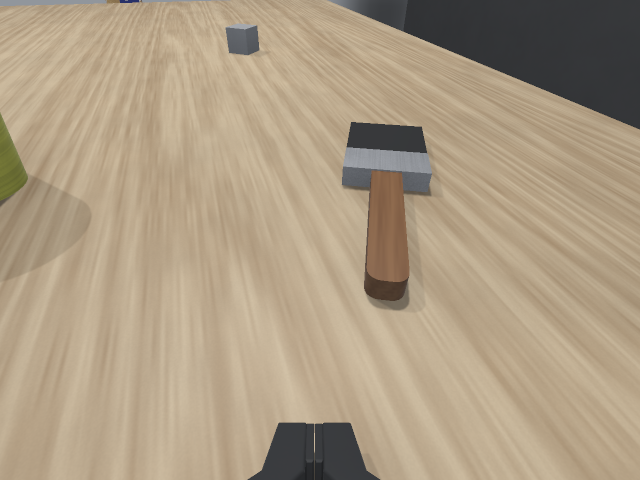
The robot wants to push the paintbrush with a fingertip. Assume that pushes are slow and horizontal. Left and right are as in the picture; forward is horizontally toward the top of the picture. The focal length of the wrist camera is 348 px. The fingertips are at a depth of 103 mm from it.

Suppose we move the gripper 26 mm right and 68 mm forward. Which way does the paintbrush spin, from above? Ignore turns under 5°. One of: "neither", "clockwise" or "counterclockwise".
neither

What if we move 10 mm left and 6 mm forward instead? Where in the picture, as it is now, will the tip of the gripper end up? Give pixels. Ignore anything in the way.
(282, 418)
